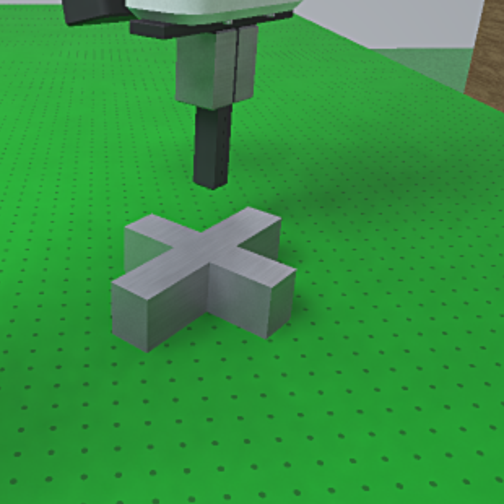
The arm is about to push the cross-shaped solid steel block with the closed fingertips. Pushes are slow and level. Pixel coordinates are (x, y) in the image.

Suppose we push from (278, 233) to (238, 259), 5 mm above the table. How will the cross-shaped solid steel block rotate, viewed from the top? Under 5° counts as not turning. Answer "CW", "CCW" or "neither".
neither
